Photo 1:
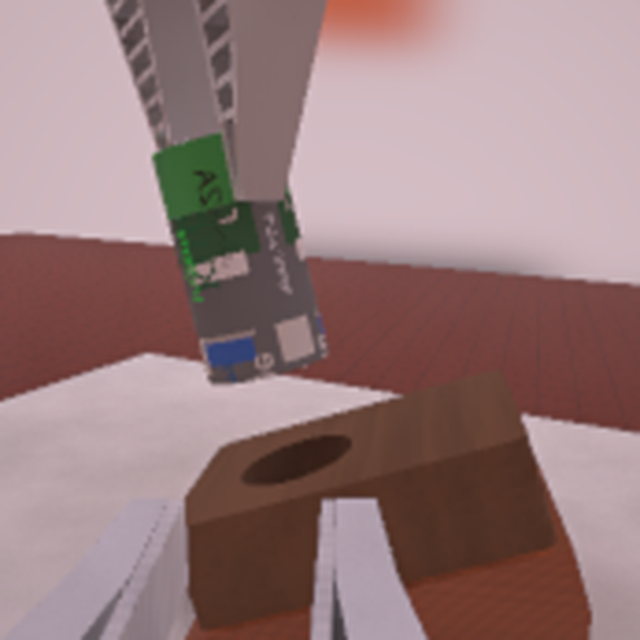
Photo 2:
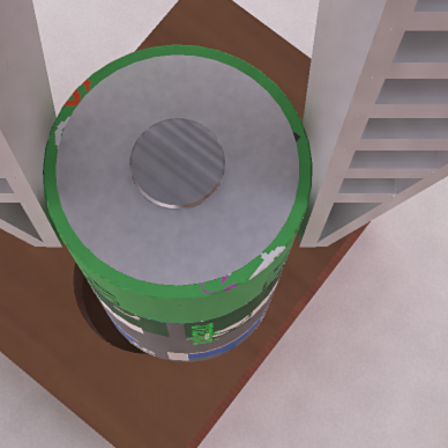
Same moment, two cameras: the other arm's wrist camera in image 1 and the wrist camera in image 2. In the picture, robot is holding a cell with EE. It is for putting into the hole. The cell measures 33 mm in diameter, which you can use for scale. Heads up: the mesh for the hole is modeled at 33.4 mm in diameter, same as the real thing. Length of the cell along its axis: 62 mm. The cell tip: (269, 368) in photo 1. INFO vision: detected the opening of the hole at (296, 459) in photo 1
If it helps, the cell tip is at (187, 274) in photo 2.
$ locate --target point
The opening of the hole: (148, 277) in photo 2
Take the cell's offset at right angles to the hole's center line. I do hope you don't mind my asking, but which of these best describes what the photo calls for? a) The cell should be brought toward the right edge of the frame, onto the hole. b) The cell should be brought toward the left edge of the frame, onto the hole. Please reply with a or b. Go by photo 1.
b
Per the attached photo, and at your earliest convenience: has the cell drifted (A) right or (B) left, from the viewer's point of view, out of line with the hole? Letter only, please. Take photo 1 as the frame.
A
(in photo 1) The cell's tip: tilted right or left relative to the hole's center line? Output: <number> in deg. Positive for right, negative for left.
-4
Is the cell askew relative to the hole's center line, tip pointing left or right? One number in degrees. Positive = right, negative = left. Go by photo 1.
-4
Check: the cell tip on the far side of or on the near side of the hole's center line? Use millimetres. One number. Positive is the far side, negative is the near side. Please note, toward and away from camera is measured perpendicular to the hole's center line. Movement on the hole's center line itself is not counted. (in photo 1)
-9.5
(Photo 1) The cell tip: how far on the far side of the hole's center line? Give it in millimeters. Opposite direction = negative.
-9.5
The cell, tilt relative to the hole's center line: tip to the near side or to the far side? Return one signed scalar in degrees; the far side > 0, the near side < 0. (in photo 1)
-2
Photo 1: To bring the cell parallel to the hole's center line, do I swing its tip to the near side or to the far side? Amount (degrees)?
Far side, 2 degrees
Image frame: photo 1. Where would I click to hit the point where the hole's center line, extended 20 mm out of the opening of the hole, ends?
(275, 394)
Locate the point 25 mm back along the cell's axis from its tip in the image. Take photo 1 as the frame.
(247, 277)
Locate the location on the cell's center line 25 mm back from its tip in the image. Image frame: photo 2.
(184, 240)
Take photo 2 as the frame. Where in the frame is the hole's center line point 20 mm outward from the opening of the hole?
(142, 264)
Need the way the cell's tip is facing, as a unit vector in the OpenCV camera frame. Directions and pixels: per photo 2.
[0.00, 0.29, 0.96]
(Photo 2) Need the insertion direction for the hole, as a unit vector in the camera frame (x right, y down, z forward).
[-0.01, 0.20, 0.98]
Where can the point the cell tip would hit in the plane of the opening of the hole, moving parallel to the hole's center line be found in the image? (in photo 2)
(188, 291)
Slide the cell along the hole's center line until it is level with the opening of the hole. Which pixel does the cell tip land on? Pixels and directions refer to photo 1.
(302, 468)
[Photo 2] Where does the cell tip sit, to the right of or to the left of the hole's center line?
Right
